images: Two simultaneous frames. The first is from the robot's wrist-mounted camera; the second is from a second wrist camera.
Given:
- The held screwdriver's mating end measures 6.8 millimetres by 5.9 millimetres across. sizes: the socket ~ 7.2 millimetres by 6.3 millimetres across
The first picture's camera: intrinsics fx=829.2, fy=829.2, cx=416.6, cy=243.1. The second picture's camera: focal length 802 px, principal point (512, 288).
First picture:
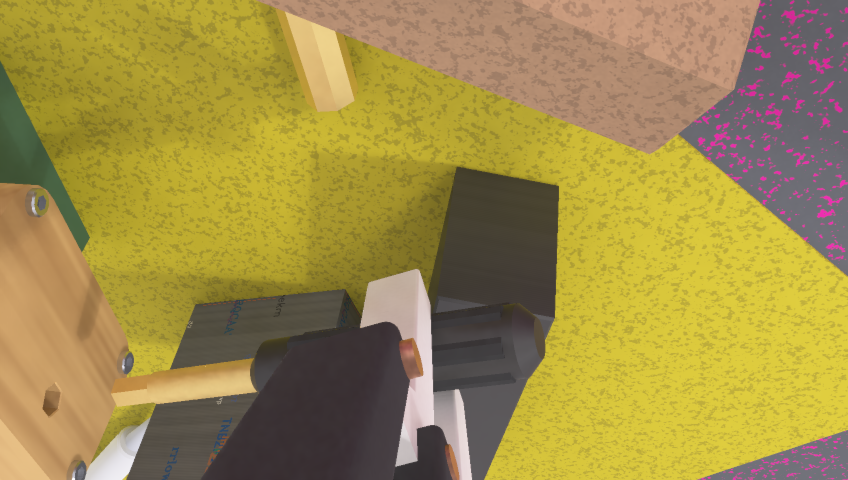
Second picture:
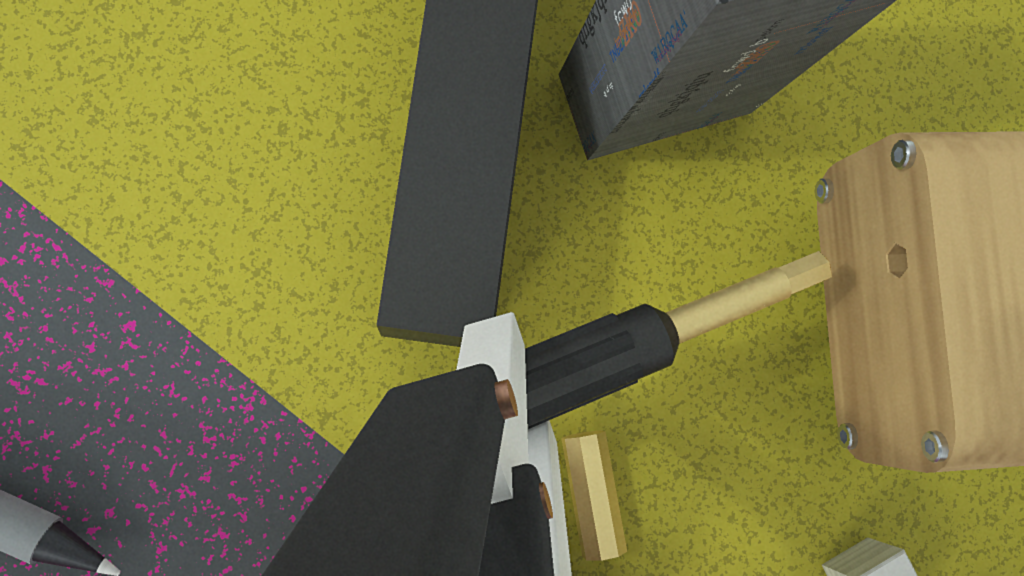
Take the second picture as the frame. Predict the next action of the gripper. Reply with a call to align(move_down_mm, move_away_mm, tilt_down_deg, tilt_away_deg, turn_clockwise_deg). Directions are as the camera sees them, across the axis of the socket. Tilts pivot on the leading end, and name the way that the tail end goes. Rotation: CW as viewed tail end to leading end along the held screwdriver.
align(-0.4, -3.4, -19, 2, -24)
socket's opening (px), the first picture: (52, 399)
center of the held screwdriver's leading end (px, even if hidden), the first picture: (120, 392)
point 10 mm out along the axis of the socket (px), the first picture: (96, 404)
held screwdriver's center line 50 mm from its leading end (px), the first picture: (322, 366)
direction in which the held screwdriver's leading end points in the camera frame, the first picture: [-0.92, 0.17, 0.36]
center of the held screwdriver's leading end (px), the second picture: (823, 265)
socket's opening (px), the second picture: (896, 261)
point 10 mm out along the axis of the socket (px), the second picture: (851, 262)
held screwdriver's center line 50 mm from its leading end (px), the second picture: (605, 356)
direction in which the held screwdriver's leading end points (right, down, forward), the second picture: [0.92, -0.36, 0.16]
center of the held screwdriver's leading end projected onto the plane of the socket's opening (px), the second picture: (886, 263)
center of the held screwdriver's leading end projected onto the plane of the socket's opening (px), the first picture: (59, 386)
